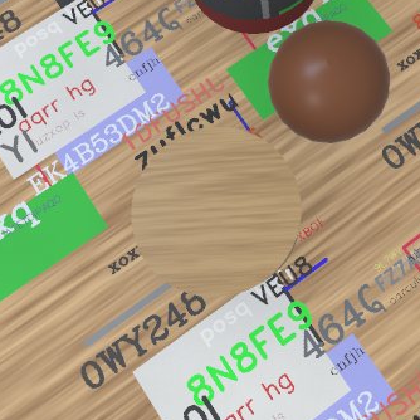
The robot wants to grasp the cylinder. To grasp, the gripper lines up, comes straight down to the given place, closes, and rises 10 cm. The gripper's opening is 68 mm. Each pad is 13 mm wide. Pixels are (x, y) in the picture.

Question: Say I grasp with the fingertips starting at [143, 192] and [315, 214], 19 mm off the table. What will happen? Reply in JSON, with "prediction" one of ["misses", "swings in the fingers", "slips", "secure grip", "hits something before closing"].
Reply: {"prediction": "secure grip"}
